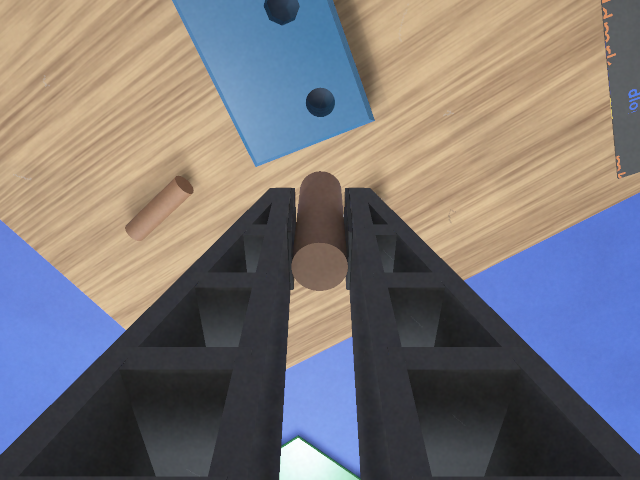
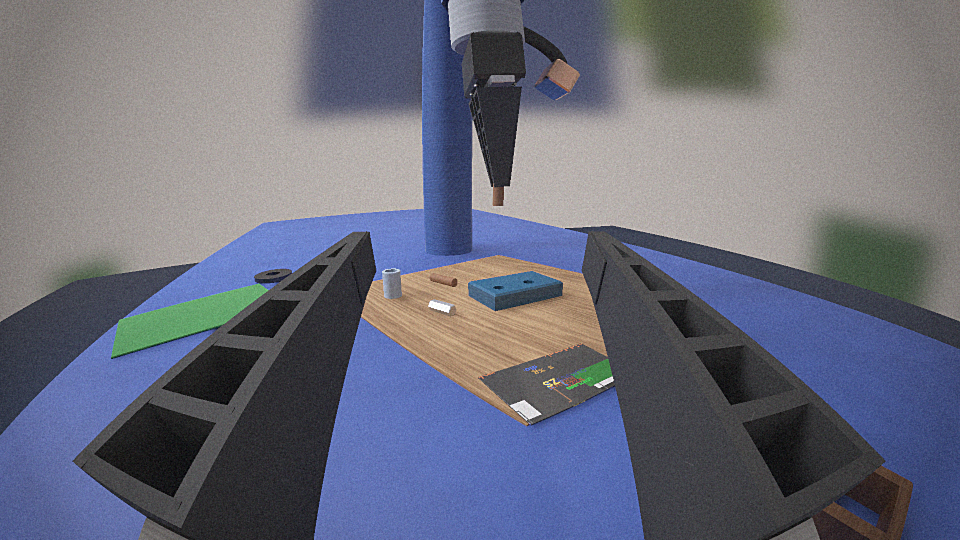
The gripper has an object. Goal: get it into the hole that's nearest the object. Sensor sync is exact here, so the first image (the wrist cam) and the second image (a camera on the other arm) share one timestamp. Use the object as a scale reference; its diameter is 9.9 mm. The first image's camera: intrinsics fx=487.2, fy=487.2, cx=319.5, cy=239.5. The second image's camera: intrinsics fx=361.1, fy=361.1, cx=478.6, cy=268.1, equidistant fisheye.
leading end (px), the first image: (320, 190)
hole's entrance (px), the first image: (320, 102)
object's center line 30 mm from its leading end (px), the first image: (319, 253)
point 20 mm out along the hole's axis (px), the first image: (320, 118)
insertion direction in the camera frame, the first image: [0.00, -0.51, 0.86]
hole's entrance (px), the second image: (498, 287)
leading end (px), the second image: (498, 205)
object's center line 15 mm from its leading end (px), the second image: (498, 189)
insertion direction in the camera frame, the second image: [0.01, 0.97, 0.25]
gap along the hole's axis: 76.0 mm
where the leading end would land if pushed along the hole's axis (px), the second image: (497, 287)
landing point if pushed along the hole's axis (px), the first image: (320, 105)

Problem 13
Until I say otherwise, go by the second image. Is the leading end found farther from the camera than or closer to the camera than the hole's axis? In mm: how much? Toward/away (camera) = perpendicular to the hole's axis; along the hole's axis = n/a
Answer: closer, 0.1 mm

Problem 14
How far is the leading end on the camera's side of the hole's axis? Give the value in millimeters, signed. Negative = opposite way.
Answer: 0.1

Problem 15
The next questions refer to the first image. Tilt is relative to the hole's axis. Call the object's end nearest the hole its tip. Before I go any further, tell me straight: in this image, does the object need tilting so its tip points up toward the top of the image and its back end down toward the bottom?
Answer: Yes
